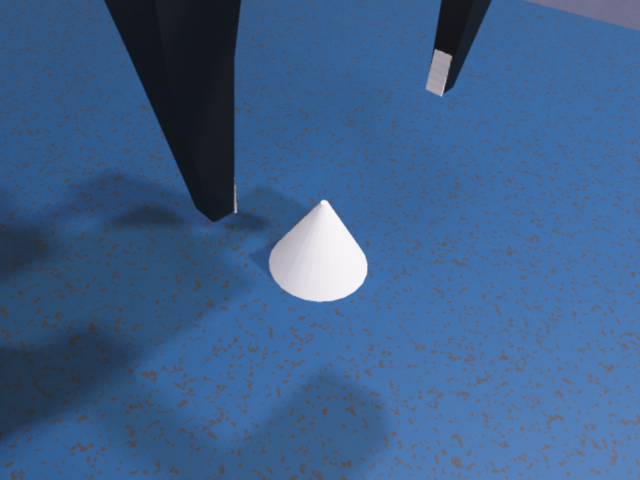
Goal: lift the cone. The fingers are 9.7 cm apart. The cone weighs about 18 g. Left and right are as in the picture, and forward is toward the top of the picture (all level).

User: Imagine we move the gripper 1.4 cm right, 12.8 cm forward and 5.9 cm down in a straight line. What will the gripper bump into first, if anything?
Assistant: Nothing
